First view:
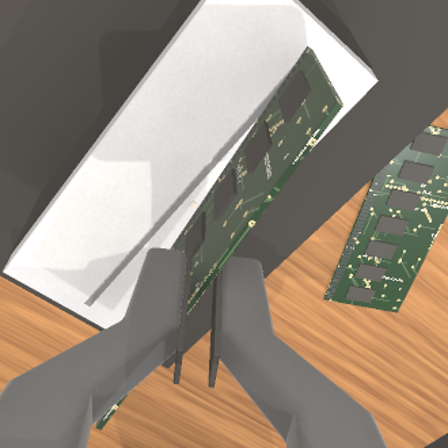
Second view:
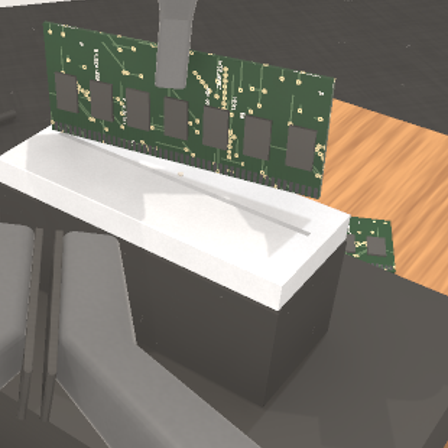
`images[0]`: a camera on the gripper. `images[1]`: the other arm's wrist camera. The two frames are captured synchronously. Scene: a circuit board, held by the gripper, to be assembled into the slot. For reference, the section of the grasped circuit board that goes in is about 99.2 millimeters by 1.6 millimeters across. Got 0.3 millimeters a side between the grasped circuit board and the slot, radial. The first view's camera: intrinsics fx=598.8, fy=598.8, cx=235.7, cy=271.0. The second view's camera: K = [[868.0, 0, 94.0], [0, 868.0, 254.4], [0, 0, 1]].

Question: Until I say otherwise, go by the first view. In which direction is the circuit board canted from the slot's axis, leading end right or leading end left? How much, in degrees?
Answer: Left, 1°

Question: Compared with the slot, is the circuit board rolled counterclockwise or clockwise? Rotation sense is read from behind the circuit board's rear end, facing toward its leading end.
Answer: Counterclockwise

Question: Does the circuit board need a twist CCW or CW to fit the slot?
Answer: It needs a 7° twist CW.

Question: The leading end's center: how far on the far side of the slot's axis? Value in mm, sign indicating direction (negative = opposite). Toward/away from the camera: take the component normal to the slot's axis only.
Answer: 0.4

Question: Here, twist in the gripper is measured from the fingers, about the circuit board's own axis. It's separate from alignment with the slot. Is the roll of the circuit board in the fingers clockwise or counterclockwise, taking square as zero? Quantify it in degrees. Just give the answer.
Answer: Clockwise, 25°

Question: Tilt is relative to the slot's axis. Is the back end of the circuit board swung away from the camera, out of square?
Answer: No

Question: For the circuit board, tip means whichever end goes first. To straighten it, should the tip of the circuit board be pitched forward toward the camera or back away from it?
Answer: The tip should be pitched forward toward the camera.
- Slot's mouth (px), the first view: [182, 197]
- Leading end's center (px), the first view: [201, 207]
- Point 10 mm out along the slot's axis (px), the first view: [180, 215]
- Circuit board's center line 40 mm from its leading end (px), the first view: [198, 293]
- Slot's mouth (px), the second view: [174, 179]
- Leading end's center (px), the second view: [176, 161]
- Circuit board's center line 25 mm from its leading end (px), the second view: [177, 93]
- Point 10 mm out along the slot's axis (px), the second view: [175, 153]
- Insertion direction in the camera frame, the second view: [0.01, 0.79, 0.62]
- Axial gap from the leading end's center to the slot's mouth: 3.8 mm
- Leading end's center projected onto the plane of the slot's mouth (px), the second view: [175, 170]
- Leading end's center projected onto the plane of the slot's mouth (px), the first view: [201, 200]
